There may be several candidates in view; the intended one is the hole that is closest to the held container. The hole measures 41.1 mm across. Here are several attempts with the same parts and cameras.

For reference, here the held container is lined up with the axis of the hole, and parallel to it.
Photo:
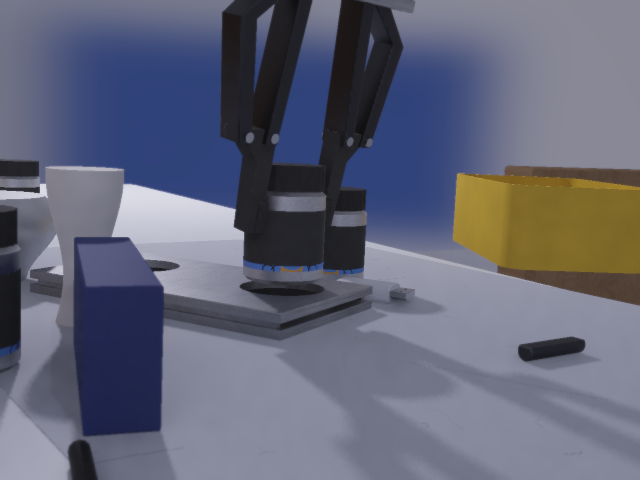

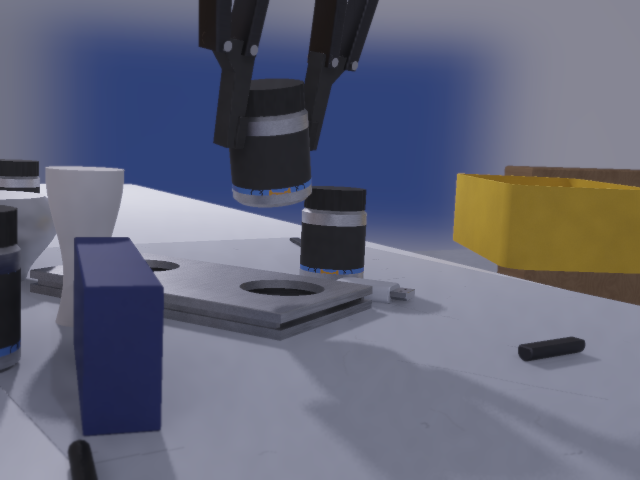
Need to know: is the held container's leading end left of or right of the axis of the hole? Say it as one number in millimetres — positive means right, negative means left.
-6.2

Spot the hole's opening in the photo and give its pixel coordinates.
x=282, y=287

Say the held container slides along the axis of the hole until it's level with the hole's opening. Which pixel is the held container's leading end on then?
x=269, y=283

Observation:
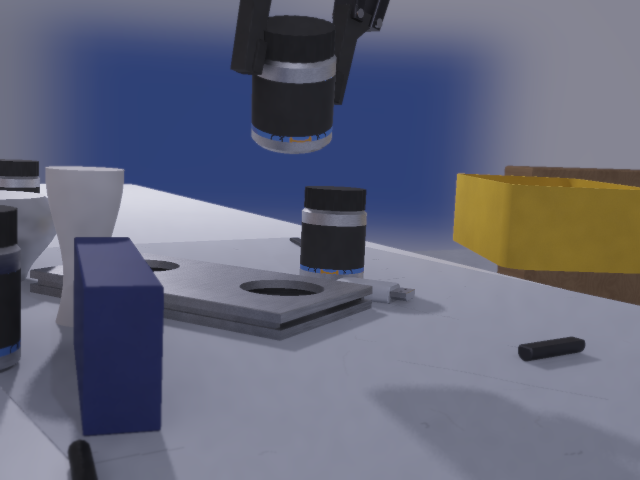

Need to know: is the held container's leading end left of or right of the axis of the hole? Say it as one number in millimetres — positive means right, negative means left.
1.6

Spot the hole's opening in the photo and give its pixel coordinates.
x=282, y=287

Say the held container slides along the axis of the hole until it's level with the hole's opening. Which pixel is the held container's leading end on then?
x=285, y=285

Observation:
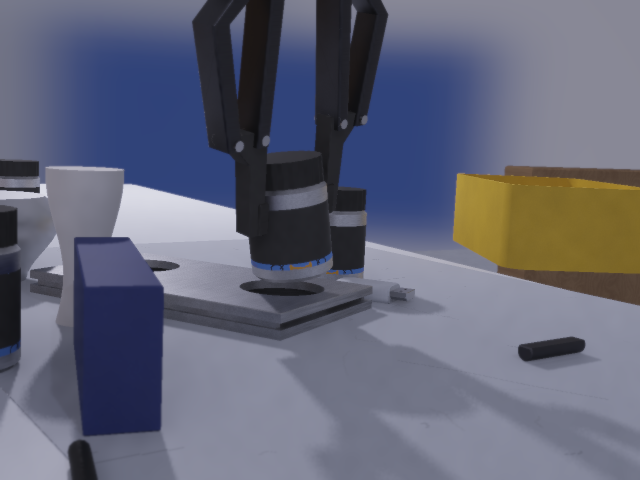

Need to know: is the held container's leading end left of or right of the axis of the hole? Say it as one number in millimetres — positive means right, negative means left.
4.8

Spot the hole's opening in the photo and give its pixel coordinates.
x=282, y=287

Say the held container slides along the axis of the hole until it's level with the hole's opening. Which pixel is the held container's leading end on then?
x=292, y=289

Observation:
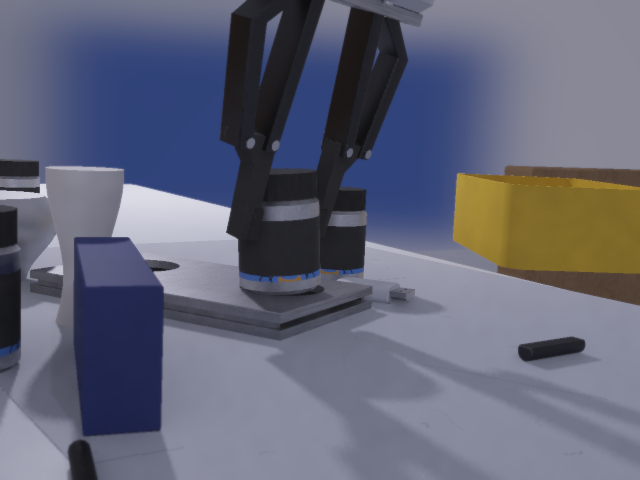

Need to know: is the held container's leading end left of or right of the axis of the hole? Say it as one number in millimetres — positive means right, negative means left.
-1.0

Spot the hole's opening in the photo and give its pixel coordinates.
x=282, y=287

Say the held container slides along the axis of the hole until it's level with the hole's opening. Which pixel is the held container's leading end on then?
x=279, y=289

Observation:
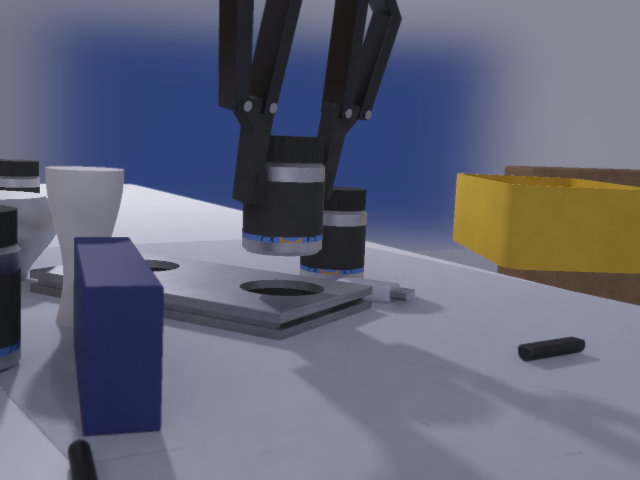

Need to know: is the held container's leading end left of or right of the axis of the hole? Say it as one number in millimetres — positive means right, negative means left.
-0.9

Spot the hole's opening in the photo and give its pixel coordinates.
x=282, y=287

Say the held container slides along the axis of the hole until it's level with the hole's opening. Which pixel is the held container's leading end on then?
x=280, y=287
